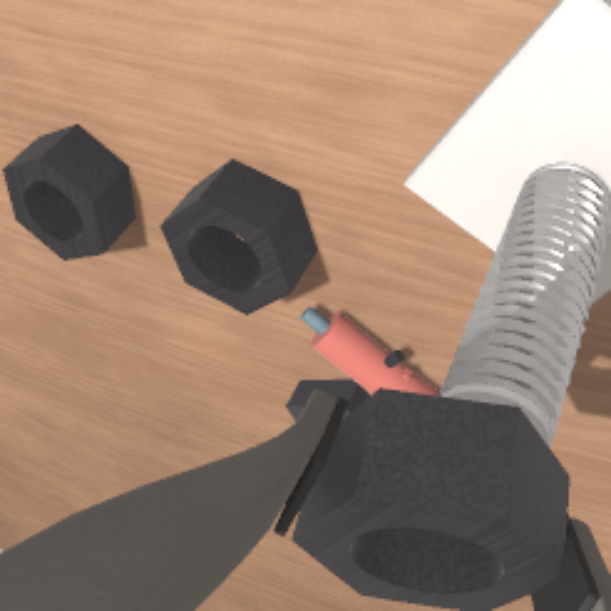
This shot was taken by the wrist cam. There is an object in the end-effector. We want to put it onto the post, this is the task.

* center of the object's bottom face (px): [443, 458]
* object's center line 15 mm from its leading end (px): [428, 550]
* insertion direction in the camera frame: [0.31, -0.56, 0.77]
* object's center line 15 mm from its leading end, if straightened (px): [410, 543]
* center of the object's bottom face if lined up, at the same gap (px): [473, 481]
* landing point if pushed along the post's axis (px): [463, 408]
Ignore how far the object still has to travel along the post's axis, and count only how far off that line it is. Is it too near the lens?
Yes
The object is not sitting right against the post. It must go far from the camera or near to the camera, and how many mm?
Far from the camera, by 3.0 mm.
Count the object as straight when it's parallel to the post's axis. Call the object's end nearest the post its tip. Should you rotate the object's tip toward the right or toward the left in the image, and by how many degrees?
Toward the right, 10°
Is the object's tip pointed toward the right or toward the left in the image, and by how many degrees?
Toward the left, 10°
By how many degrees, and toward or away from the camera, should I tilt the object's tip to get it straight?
2 degrees, away from the camera.
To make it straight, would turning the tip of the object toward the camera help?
No
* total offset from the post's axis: 6.0 mm
